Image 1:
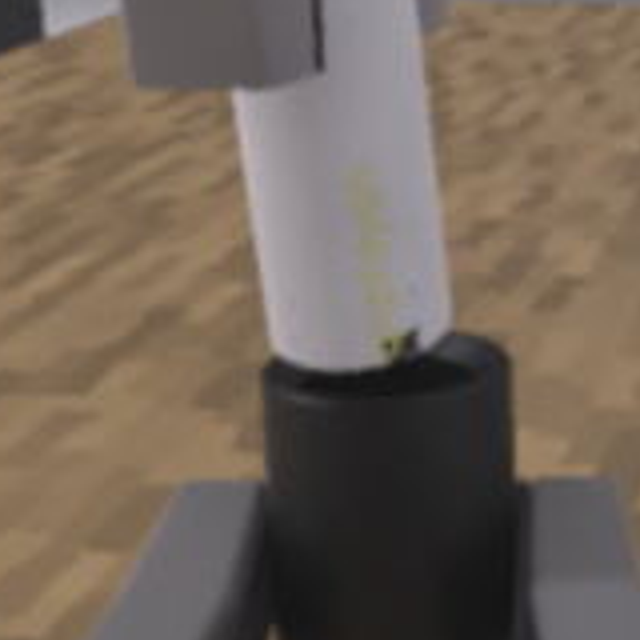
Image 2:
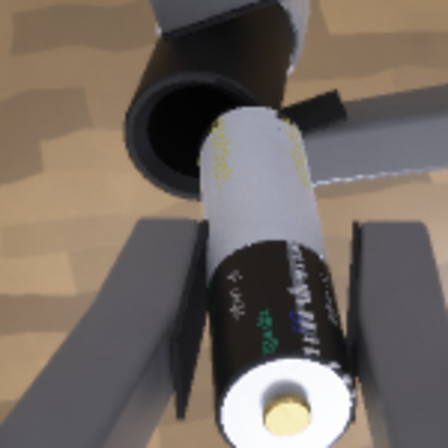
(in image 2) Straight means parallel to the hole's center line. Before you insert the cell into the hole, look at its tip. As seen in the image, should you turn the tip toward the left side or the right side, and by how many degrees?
The right side, 11 degrees
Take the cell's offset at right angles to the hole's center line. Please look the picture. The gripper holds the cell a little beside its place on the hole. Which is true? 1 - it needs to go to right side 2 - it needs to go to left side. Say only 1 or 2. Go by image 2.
2
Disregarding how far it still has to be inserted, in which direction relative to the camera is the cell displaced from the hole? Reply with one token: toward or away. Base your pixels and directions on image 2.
toward
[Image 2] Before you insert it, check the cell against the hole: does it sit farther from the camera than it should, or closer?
Closer
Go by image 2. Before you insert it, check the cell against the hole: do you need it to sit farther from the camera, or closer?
Farther
